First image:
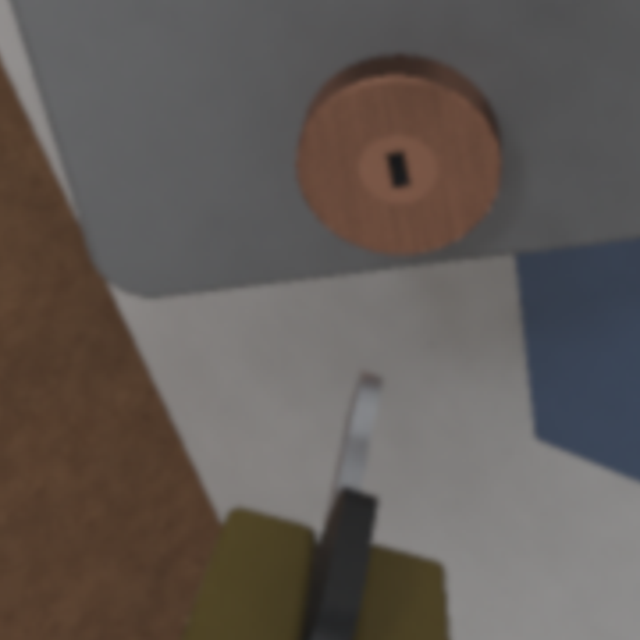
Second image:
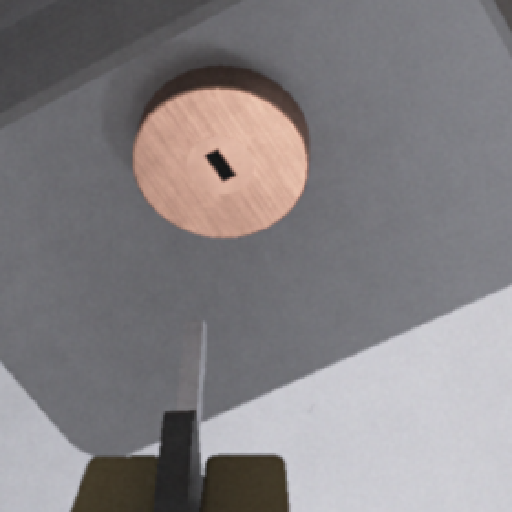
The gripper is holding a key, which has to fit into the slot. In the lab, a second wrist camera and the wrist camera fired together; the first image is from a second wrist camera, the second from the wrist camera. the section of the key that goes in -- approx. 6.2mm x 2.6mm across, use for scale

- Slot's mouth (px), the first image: [398, 169]
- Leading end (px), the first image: [369, 379]
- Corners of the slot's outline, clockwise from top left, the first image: [385, 152], [404, 150], [411, 186], [392, 188]
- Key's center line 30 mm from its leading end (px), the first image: [331, 562]
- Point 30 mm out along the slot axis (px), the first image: [386, 282]
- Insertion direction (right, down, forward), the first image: [0.01, -0.43, 0.90]
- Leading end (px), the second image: [196, 326]
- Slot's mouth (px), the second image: [220, 165]
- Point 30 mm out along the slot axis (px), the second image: [205, 266]
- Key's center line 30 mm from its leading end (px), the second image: [185, 480]
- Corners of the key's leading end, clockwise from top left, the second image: [186, 321], [204, 320], [205, 331], [187, 332]
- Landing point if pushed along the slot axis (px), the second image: [221, 153]
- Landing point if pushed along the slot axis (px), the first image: [391, 181]

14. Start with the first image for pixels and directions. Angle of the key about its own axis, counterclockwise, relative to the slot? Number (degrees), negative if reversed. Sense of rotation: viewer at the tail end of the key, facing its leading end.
-28.4

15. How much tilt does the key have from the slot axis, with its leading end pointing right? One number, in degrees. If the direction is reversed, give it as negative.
+3.2

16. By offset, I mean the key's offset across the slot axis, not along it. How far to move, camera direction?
2.3 mm toward the camera.

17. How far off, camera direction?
2.3 mm too far from the camera.

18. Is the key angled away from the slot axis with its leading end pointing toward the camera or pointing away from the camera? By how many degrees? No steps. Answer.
Toward, 0.9°

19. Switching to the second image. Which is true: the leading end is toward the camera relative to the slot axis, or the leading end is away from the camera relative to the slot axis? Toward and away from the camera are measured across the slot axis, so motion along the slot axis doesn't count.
Toward
